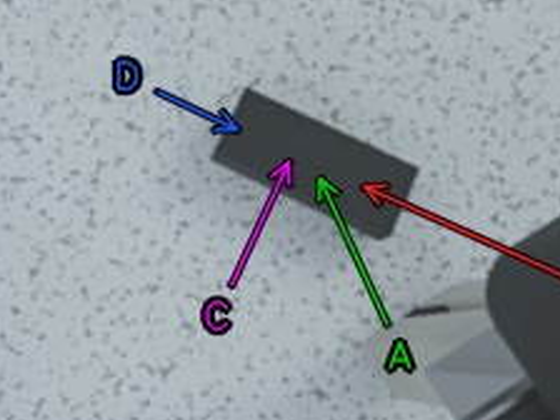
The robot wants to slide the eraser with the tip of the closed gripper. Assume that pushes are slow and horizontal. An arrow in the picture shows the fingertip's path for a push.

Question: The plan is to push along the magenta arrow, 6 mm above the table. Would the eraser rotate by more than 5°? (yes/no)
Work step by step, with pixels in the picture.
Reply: The push goes from (231, 285) to (288, 162).
In the picture, it goes mostly up.
The center of mass is at (312, 164).
The push's line passes left of the center of mass.
Pushing up, left of the center of mass, turns it clockwise.
Answer: yes
